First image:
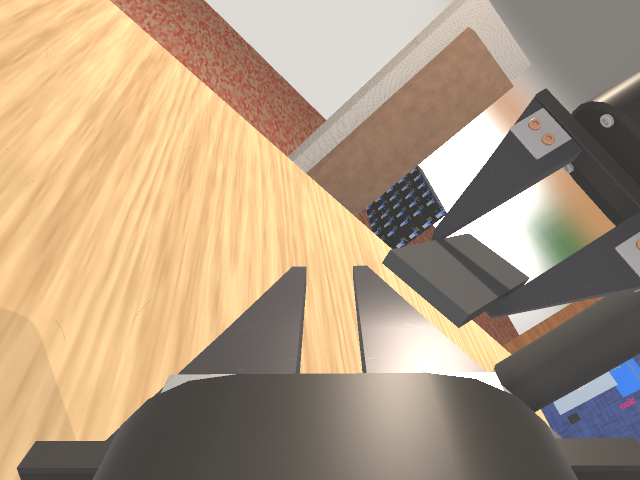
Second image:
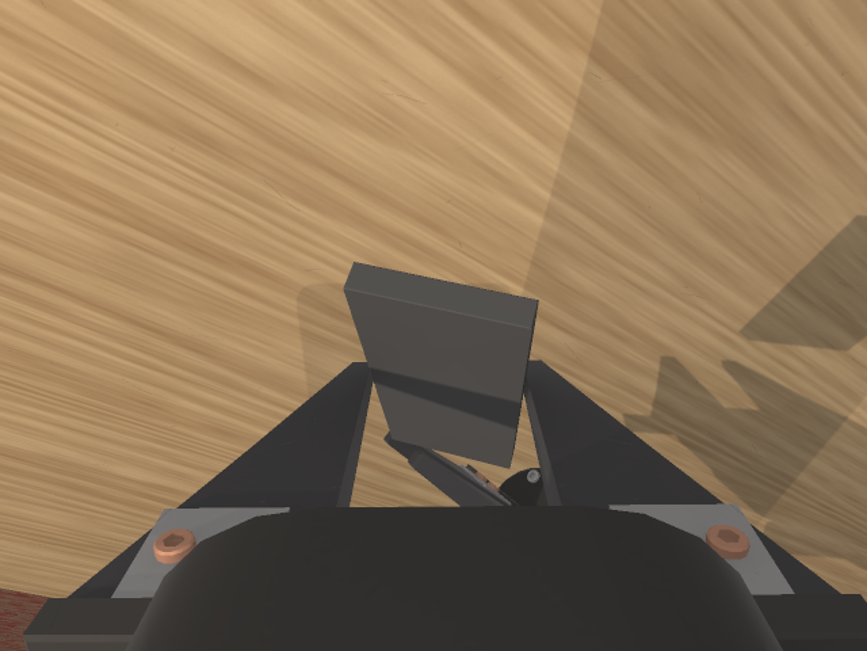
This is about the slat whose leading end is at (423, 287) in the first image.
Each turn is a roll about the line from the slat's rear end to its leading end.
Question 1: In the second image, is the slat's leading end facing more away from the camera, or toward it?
away

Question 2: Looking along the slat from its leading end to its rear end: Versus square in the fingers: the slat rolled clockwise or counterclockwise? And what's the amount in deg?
counterclockwise, 16 degrees

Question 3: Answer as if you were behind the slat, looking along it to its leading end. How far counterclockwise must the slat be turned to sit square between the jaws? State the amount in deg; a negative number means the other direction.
+16
